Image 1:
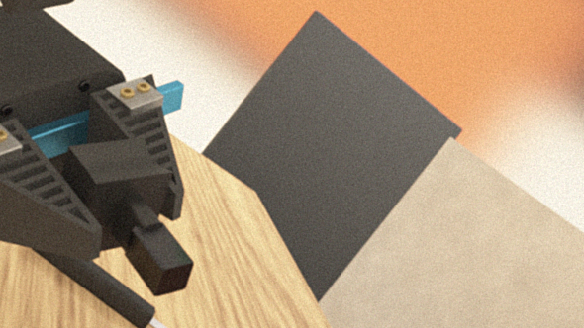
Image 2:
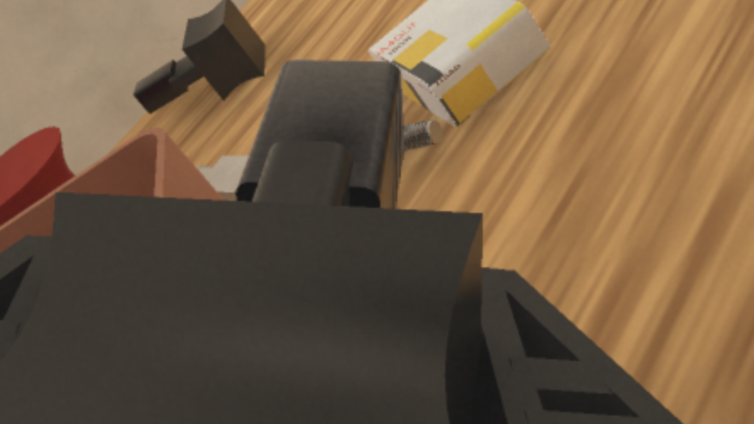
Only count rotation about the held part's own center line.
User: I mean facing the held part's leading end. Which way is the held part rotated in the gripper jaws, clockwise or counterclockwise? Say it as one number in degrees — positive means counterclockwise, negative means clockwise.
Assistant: -9
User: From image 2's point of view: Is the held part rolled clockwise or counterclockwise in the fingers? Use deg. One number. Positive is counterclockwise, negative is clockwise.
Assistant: 9
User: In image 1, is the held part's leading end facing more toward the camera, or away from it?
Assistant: Toward
